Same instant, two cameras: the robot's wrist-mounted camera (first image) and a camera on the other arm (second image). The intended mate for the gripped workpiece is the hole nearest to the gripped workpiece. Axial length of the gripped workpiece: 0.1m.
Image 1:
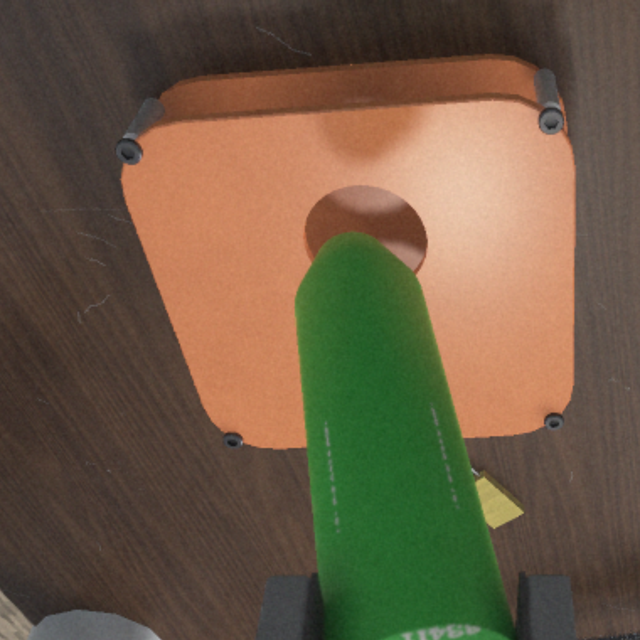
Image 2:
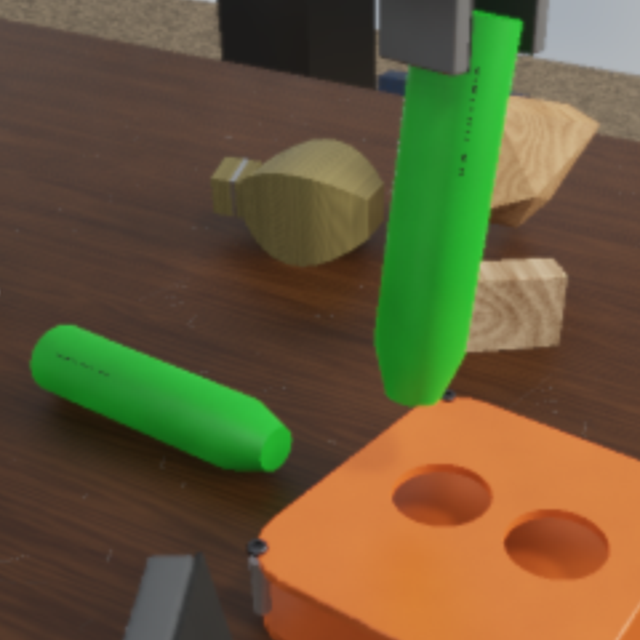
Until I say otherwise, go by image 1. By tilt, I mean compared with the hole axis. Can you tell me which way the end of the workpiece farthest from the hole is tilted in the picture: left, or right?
Right
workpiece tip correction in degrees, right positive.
10
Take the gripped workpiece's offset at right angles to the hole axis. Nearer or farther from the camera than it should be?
nearer
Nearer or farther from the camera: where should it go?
farther
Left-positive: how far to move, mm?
-2.1 mm
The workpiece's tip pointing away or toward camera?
away
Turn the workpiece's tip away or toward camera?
toward
